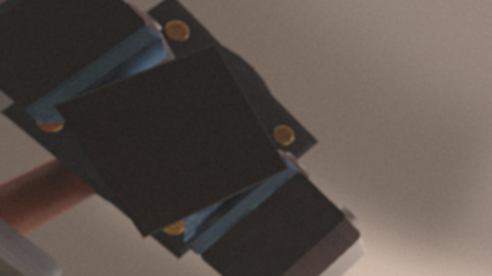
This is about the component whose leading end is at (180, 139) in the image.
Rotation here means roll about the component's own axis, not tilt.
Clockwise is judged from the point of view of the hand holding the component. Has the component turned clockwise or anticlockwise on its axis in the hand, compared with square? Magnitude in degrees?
15° anticlockwise
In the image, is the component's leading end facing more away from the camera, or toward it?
Toward
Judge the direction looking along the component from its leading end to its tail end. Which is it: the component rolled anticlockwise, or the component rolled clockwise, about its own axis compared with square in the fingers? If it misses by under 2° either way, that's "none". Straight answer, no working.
Clockwise
